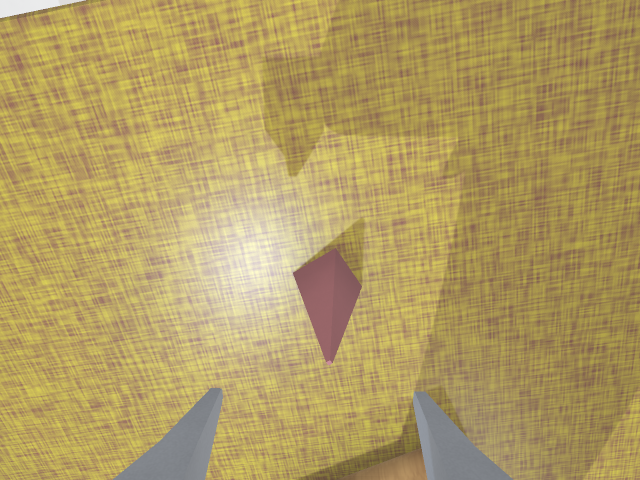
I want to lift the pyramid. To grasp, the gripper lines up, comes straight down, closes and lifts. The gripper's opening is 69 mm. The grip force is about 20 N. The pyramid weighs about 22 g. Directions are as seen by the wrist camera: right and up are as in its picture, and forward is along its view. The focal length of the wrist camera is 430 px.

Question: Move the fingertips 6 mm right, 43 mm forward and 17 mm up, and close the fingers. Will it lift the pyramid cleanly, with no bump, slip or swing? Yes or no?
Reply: No

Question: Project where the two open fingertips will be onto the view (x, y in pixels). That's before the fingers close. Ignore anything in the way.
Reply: (256, 323) and (405, 325)

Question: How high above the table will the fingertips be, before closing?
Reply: 58 mm

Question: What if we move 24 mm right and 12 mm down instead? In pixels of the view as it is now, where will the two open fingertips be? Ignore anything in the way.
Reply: (290, 424) and (480, 427)

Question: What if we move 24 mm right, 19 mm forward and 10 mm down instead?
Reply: (291, 400) and (461, 403)

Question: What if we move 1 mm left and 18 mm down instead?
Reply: (220, 442) and (410, 445)

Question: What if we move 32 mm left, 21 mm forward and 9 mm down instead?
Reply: (155, 396) and (323, 398)
